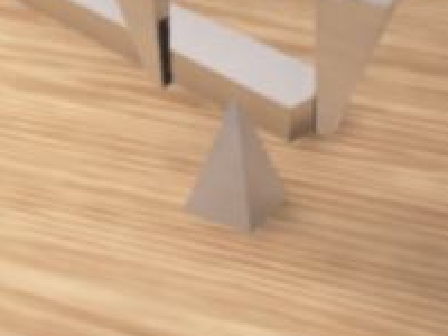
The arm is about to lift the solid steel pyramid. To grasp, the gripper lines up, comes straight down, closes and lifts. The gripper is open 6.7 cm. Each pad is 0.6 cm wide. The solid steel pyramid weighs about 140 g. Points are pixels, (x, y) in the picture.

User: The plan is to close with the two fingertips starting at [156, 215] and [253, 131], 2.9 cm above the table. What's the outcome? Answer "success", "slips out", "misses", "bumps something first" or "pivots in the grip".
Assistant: success
